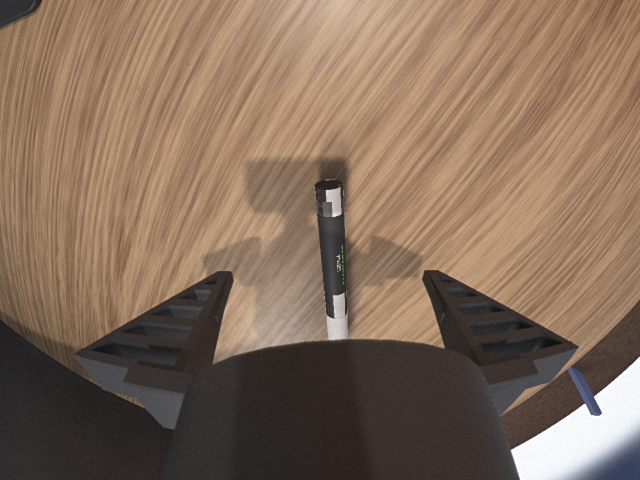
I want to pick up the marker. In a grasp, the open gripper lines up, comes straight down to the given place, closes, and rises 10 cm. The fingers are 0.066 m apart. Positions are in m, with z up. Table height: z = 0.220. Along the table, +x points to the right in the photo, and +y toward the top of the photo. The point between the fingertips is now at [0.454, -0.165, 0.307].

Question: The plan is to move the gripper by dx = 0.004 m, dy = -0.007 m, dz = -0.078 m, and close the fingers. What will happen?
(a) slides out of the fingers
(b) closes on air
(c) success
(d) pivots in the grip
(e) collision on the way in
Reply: c

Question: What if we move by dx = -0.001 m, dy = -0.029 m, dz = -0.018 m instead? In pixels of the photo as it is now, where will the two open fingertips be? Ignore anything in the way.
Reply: [250, 301] and [397, 300]

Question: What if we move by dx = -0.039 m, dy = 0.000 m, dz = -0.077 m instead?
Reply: [201, 191] and [313, 188]

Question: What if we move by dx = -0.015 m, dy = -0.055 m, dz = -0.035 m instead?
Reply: [238, 313] and [357, 313]

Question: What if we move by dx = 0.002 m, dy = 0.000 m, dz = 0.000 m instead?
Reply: [237, 276] and [427, 274]
